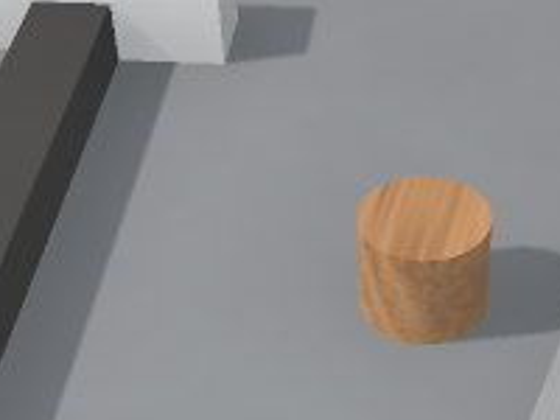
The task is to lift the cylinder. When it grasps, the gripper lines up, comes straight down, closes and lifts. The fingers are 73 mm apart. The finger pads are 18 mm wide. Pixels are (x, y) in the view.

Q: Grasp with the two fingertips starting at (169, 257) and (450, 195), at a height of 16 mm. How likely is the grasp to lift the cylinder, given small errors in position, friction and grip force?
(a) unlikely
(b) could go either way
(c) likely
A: a
